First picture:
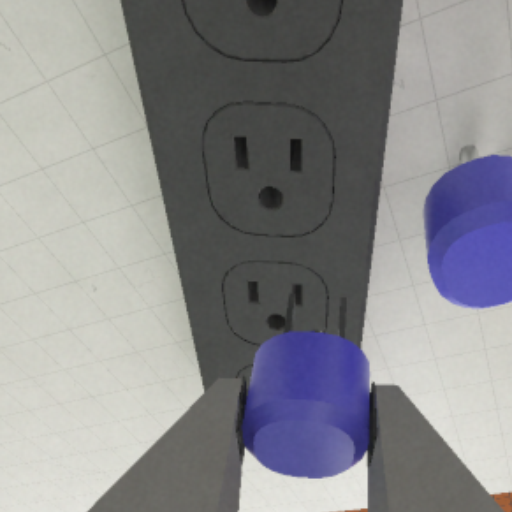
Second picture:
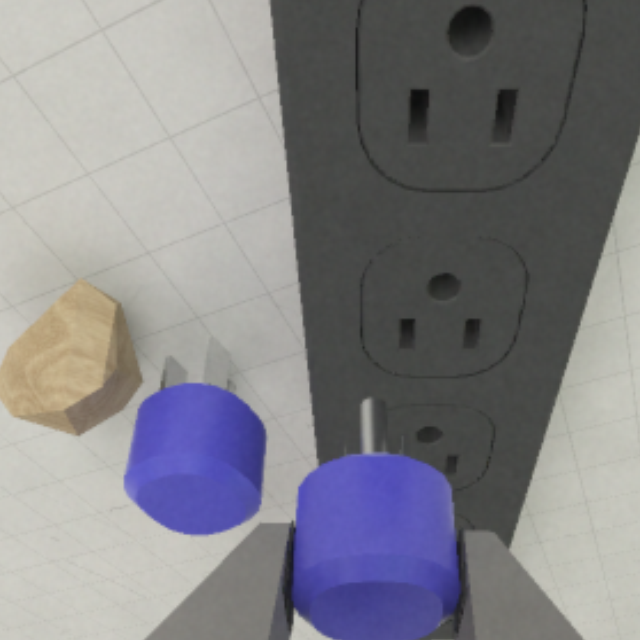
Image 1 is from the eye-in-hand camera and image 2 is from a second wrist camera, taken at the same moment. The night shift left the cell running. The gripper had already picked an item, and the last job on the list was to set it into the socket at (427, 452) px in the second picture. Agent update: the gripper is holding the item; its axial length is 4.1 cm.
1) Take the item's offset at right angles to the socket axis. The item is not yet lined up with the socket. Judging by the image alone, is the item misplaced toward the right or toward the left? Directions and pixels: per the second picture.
Toward the left

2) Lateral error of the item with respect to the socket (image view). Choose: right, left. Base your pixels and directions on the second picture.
Left

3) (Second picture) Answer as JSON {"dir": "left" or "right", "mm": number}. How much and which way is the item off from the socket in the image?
{"dir": "left", "mm": 11.2}

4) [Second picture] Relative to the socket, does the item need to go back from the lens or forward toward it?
Back from the lens, 29.6 mm.

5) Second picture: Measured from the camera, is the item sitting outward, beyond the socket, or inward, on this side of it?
Inward
